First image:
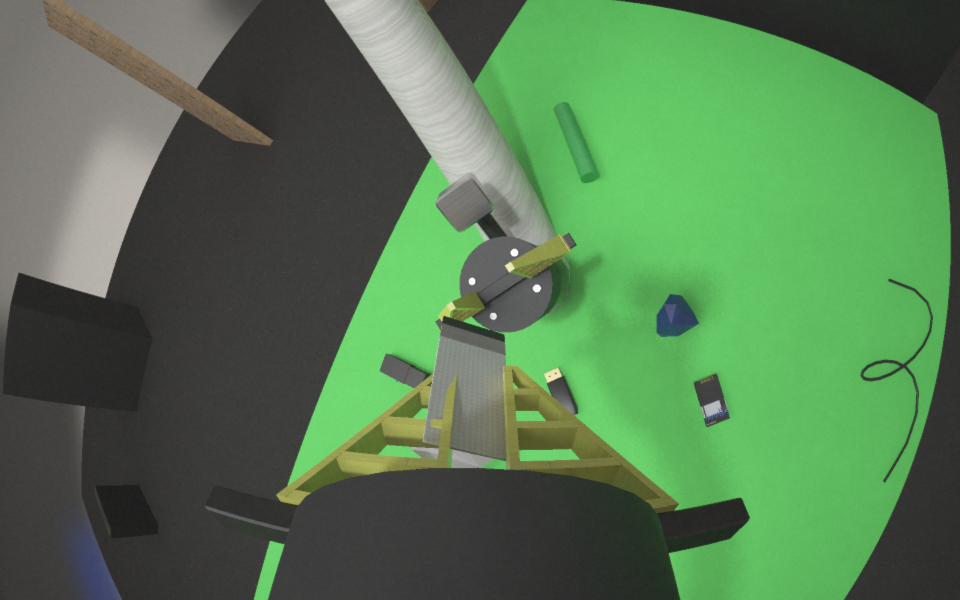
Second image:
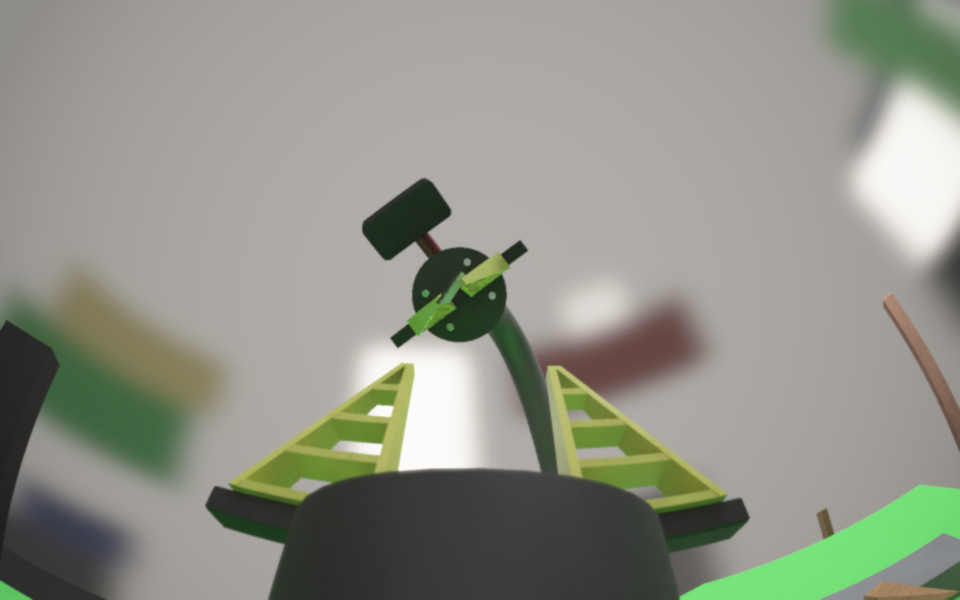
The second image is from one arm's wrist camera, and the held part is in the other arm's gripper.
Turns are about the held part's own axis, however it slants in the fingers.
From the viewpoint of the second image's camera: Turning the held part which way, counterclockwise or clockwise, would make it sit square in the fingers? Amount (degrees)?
19° clockwise
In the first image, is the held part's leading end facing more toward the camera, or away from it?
away
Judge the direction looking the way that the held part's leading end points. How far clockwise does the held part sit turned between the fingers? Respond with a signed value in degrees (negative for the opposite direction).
19
